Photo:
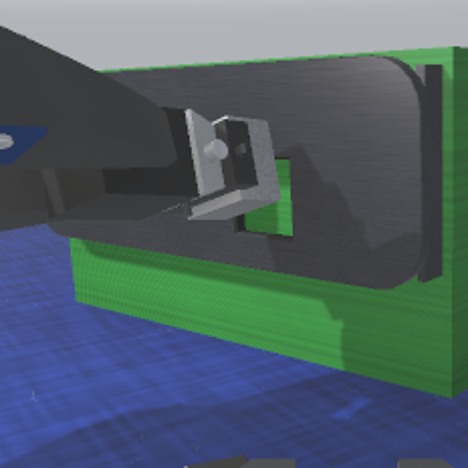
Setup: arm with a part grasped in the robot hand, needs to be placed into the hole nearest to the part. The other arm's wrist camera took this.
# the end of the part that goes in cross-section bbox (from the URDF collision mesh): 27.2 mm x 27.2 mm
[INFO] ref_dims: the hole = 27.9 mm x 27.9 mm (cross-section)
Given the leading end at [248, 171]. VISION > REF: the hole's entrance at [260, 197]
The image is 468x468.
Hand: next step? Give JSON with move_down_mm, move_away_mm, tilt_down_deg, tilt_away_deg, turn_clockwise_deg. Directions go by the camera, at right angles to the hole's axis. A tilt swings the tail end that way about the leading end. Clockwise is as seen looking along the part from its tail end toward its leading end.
{"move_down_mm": 9.6, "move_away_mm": 7.9, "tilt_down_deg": 8, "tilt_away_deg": 0, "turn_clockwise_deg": 18}
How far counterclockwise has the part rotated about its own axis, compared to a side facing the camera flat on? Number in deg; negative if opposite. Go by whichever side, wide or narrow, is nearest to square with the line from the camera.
17.6
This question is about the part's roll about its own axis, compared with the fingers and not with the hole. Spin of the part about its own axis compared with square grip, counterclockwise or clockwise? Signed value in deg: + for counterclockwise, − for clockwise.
-6.7
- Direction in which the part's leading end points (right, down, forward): [0.63, -0.05, 0.78]
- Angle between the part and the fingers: 0.0 degrees
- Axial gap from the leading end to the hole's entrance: 11.2 mm
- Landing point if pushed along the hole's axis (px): [271, 168]
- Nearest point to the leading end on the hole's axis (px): [237, 201]
